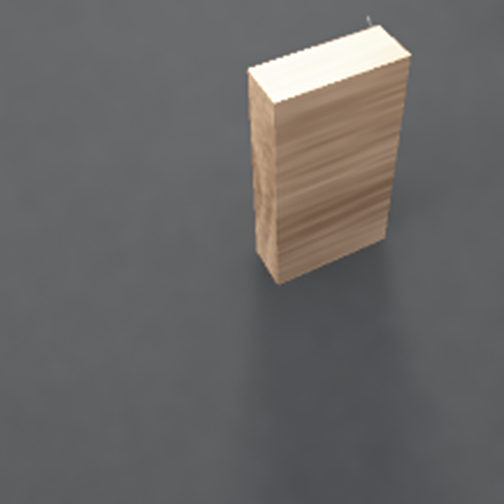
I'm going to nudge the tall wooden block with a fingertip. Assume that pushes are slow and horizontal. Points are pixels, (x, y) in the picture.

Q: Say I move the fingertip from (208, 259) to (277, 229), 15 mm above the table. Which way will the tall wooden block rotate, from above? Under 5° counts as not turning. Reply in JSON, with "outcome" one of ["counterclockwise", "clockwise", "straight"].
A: {"outcome": "straight"}
